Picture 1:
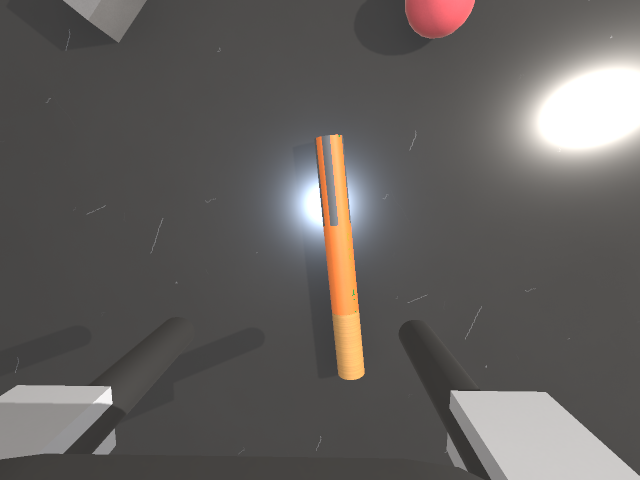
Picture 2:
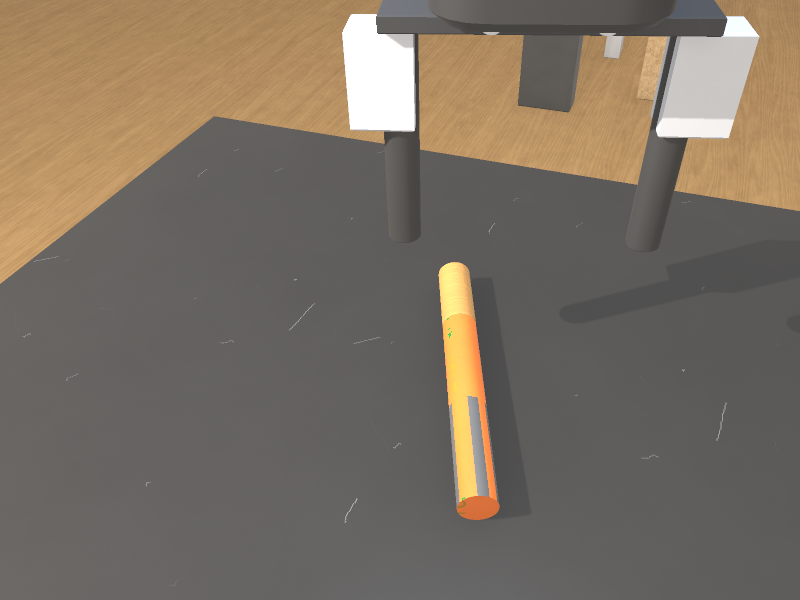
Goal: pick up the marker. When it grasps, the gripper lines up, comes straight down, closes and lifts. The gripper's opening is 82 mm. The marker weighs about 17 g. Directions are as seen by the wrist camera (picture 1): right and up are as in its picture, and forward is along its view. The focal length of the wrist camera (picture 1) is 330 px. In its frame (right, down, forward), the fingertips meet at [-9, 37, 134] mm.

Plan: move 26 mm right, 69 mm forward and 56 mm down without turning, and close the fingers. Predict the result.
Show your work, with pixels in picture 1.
Open fingertips: [279, 390] and [413, 392]
Their height above the table: 10 mm
Way in: clear.
Between the pads: nothing. They close 5 mm to the side of it.
Answer: The fingers miss it, and close on air.
